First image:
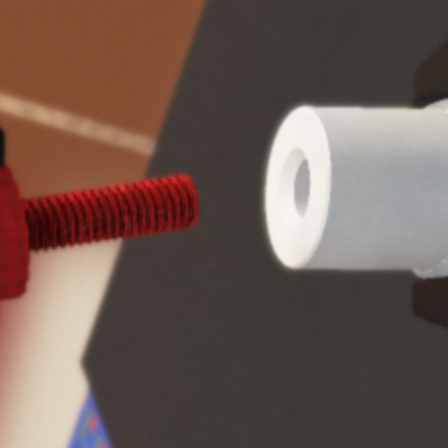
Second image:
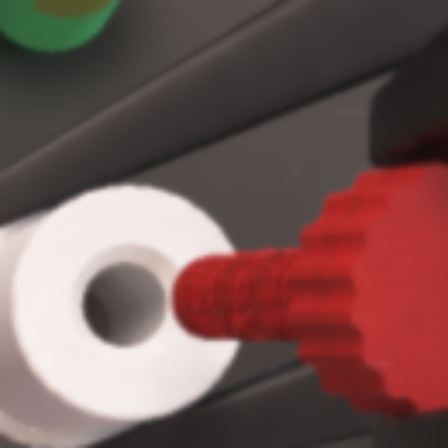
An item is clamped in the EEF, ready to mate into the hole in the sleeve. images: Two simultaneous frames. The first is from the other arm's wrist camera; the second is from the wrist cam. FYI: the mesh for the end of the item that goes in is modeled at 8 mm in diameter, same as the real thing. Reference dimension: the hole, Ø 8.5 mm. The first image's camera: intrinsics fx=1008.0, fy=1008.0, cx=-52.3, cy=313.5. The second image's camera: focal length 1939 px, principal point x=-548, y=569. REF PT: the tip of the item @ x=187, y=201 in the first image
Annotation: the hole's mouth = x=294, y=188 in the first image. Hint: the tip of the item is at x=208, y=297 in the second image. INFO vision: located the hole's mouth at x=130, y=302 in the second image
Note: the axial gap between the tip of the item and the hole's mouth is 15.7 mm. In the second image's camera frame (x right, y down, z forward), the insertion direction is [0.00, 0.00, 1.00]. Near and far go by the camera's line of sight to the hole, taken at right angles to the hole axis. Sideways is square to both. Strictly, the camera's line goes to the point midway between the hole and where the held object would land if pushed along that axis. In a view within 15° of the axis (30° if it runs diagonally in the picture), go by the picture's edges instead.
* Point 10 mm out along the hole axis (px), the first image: x=225, y=187
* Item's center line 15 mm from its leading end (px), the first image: x=87, y=216
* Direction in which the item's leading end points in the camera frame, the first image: [0.97, -0.17, 0.17]
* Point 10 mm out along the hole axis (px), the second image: x=167, y=288
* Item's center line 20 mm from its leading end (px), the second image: x=347, y=293
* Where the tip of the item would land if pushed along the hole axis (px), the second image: x=146, y=319
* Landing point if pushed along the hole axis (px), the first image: x=296, y=202
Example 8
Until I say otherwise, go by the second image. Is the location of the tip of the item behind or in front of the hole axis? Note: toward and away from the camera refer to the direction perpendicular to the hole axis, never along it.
Behind
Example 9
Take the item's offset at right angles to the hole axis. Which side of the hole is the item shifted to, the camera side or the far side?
The far side, 0.9 mm.
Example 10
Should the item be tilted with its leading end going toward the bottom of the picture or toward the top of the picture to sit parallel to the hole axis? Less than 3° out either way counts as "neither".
Down
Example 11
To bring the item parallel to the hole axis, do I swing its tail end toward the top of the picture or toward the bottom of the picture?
Up
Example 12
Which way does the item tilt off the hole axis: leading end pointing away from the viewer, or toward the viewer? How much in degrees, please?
Toward, 8°
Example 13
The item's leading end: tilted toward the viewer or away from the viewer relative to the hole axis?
Toward
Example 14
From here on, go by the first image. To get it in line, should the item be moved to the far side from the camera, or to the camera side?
To the far side from the camera, 1.1 mm.
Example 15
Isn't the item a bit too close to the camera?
Yes
